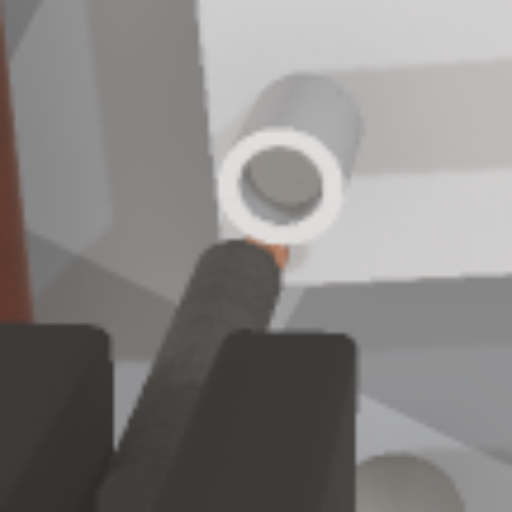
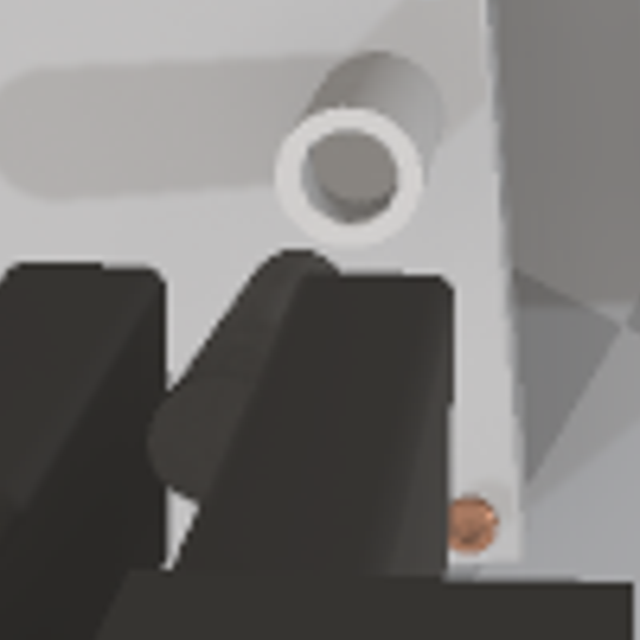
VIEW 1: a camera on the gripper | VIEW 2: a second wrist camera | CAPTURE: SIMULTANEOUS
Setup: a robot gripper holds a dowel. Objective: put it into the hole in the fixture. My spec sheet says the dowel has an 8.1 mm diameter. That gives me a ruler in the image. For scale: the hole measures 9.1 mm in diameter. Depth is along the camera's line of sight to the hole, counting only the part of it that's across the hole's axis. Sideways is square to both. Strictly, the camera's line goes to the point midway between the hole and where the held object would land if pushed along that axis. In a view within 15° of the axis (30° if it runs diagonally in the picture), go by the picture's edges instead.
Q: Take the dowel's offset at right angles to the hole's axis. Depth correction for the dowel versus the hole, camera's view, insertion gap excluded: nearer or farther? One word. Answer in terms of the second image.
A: nearer
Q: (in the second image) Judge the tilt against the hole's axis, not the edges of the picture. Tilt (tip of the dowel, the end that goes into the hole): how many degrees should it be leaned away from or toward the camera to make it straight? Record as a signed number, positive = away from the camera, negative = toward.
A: -6°
